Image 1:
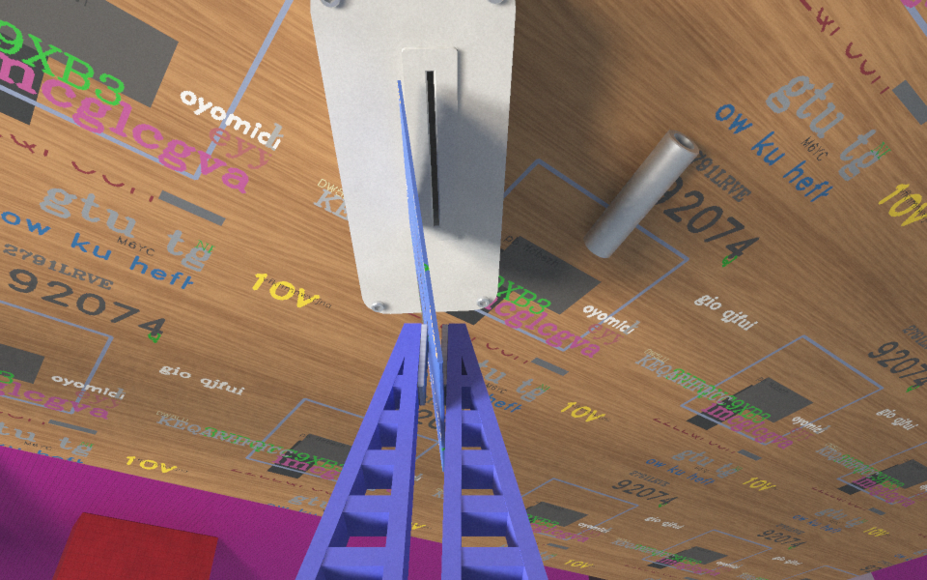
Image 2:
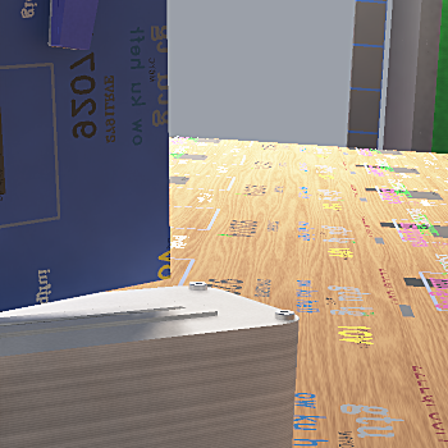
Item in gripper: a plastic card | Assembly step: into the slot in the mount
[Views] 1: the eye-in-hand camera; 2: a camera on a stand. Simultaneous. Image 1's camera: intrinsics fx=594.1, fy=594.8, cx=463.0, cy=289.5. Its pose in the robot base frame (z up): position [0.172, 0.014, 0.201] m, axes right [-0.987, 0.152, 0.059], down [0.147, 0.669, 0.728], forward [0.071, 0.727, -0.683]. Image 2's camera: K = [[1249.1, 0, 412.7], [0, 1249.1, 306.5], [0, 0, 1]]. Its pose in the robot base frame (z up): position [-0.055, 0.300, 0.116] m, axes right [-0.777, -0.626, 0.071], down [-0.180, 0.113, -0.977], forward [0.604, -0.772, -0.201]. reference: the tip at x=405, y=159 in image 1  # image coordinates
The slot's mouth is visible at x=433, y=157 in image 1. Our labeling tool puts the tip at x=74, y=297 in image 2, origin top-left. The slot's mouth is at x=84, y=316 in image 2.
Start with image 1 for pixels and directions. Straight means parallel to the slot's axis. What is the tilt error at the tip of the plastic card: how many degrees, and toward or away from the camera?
6° toward the camera
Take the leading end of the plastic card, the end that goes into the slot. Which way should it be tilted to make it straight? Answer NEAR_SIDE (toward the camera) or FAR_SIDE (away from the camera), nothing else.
FAR_SIDE
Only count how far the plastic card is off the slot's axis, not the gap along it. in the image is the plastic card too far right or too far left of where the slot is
too far left
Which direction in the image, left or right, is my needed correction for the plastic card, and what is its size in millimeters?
Right, 8.5 mm
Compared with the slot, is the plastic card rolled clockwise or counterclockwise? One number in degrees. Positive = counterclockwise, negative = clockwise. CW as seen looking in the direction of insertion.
0
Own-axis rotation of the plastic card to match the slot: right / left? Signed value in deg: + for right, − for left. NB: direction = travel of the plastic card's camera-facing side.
0
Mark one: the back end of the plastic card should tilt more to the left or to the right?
left
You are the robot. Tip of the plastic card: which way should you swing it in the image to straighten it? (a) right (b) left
a
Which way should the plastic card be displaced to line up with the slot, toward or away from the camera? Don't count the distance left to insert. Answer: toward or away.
away
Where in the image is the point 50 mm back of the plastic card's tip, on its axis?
x=424, y=292
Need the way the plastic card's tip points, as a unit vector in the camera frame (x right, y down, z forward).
[-0.15, -0.79, 0.59]
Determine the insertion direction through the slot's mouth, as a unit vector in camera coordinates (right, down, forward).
[-0.06, -0.73, 0.68]
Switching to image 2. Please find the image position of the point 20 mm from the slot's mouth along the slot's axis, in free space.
x=85, y=235
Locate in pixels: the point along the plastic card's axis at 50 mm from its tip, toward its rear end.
x=66, y=95
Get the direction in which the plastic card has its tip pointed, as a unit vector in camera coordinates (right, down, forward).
[-0.05, 0.94, 0.34]
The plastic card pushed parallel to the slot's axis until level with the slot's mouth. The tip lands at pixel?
x=74, y=309
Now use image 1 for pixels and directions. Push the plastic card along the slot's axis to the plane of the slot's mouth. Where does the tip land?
x=405, y=153
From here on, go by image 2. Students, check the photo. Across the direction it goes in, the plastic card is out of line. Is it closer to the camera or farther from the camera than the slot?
Farther
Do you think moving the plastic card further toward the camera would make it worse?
No
